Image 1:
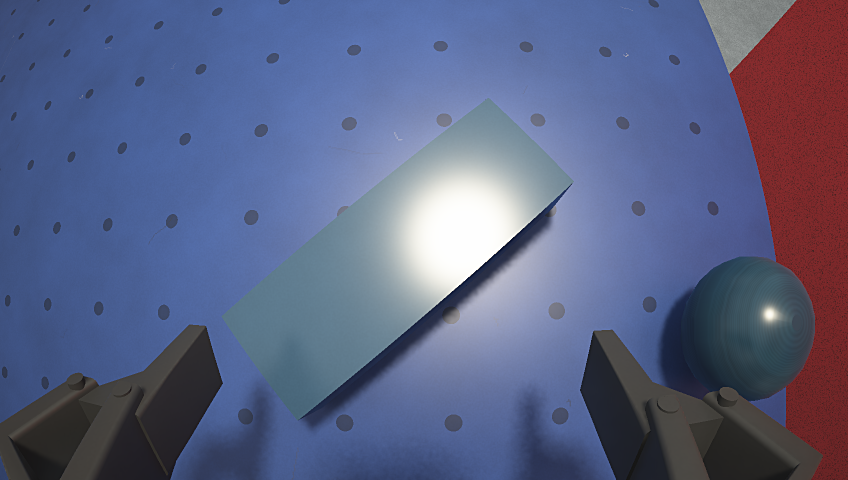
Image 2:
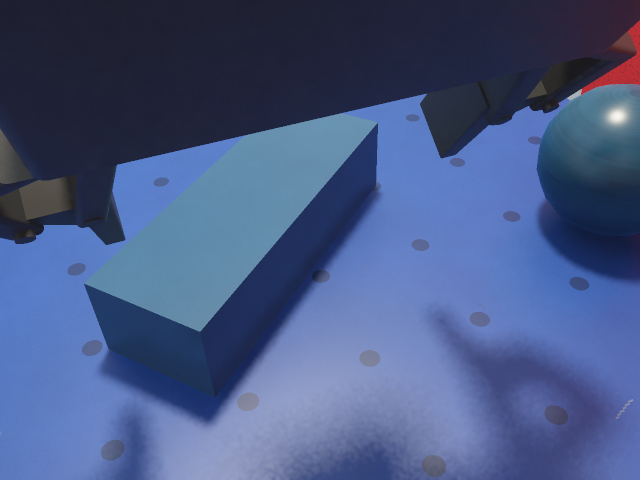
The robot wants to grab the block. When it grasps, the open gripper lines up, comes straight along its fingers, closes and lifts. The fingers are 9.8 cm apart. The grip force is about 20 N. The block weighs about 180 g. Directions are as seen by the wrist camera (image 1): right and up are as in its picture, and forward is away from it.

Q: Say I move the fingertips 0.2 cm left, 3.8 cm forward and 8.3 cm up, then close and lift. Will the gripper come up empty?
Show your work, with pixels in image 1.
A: Open fingertips: (262, 95) and (539, 89)
Their height above the table: 5.1 cm
Way in: clear.
Between the pads: nothing. They close 1.5 cm short of it.
Answer: Yes
